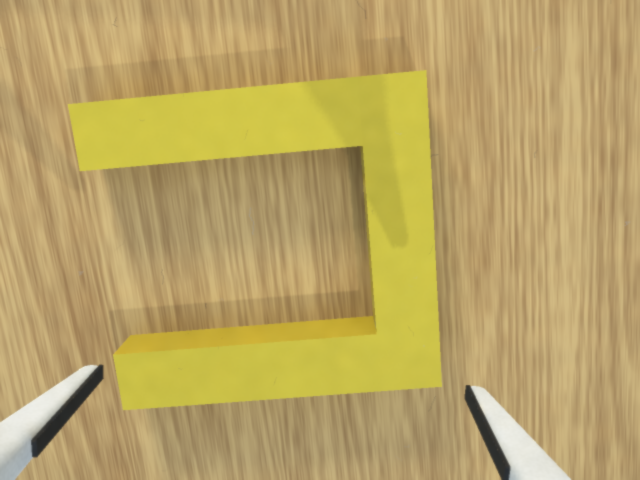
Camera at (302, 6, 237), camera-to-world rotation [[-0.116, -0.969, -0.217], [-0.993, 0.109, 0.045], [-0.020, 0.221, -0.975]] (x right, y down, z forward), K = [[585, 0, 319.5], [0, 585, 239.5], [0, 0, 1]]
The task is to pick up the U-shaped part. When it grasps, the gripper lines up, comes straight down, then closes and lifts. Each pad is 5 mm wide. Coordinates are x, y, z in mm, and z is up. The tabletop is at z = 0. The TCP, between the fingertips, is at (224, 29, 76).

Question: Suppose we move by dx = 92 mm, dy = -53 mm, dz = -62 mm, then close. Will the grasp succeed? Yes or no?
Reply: No

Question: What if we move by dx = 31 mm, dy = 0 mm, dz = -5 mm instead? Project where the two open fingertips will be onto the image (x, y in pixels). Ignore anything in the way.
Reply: (90, 267) and (454, 287)

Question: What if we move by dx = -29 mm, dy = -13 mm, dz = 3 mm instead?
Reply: (159, 458) and (514, 478)

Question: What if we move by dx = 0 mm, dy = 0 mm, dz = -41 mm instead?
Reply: (146, 322) and (439, 338)
